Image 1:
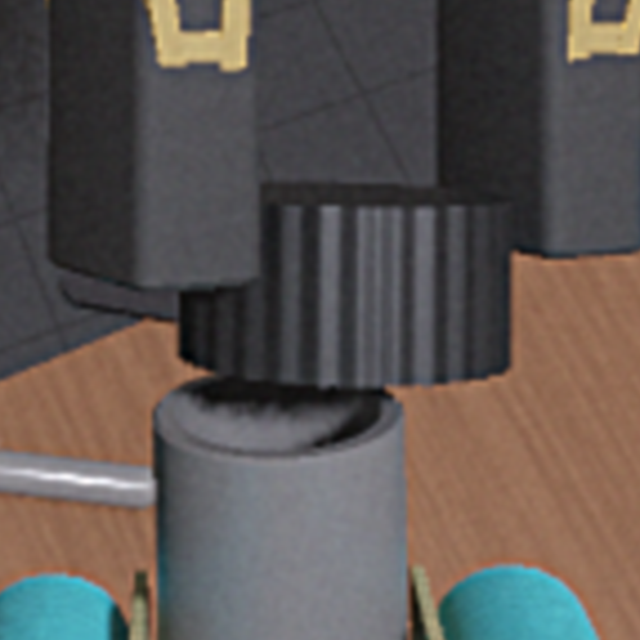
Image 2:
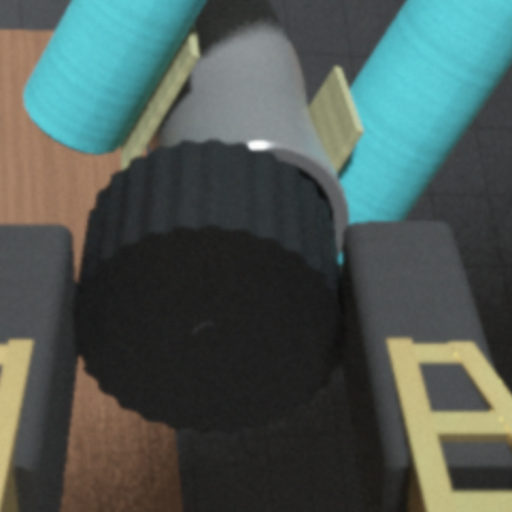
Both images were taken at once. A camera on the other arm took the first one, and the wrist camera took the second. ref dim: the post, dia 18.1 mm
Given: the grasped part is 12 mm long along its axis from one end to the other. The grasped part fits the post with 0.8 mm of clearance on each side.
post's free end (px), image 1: (278, 409)
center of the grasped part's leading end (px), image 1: (343, 360)
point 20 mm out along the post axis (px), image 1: (272, 134)
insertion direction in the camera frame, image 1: [0.02, 0.99, 0.11]
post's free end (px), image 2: (260, 227)
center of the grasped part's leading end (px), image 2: (210, 241)
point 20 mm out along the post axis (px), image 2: (299, 355)
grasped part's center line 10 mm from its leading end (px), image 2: (208, 318)
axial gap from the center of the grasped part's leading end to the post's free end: 2.7 mm
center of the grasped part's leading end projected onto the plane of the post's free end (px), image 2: (206, 227)
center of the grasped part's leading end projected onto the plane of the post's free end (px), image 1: (344, 396)
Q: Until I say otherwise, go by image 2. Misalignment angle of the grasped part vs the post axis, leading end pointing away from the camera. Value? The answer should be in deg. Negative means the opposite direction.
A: -7.6
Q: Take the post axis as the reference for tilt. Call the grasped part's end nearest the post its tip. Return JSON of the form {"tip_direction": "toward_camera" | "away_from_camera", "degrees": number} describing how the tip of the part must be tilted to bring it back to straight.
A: {"tip_direction": "away_from_camera", "degrees": 7.6}
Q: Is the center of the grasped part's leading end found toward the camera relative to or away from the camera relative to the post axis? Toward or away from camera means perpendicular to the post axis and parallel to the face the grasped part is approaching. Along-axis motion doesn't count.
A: toward
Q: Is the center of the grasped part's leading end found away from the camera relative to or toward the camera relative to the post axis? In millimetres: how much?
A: toward, 1.6 mm
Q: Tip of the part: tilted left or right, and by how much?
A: Right by 9.8°
